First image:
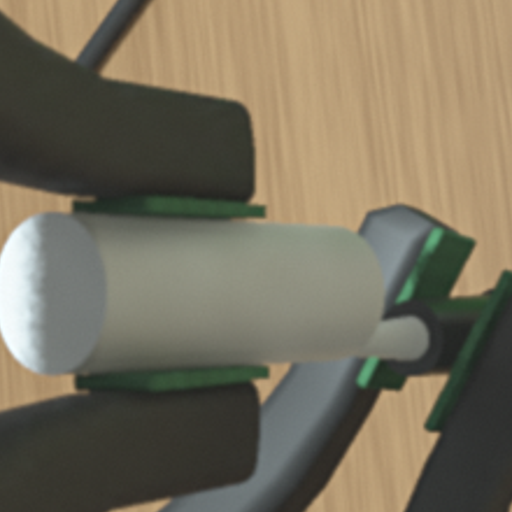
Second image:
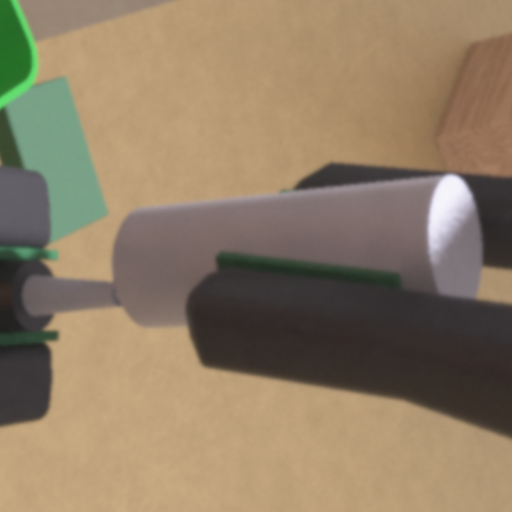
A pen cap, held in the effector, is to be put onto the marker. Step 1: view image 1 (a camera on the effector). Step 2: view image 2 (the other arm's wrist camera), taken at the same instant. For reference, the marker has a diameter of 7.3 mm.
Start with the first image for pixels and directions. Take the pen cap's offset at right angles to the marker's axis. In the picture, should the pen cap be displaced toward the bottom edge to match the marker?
Yes
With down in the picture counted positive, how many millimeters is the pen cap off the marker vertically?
-3.9 mm
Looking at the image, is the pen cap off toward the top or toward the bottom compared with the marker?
It's off toward the top of the image.
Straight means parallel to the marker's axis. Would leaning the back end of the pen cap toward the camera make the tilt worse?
No
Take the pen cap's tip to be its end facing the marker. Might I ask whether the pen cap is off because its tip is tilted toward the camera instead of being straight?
Yes
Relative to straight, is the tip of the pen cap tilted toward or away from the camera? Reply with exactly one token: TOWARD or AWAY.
TOWARD
